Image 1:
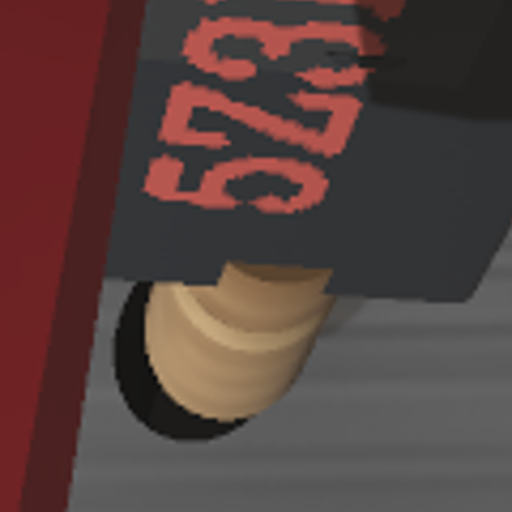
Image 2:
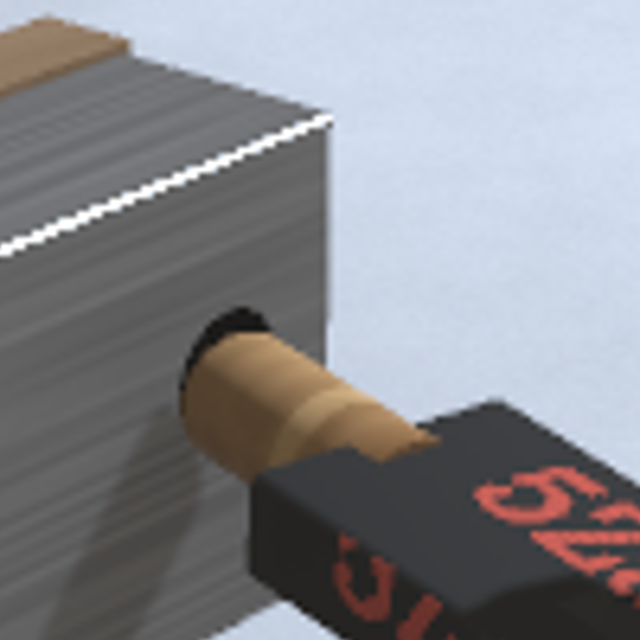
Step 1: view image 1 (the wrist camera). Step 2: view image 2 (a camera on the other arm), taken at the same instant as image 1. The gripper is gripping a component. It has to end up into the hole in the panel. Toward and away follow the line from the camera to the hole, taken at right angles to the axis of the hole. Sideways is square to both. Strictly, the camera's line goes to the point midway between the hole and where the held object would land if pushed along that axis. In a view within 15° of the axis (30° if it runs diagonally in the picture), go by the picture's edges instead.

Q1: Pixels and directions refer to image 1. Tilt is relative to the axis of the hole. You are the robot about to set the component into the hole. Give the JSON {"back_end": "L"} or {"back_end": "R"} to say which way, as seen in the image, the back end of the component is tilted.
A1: {"back_end": "R"}

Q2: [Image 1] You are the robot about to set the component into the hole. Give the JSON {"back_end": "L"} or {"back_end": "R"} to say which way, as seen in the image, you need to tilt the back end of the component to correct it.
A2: {"back_end": "L"}

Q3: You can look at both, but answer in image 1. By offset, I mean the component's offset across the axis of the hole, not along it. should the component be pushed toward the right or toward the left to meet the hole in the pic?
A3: toward the left

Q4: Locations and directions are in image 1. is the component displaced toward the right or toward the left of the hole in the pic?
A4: toward the right
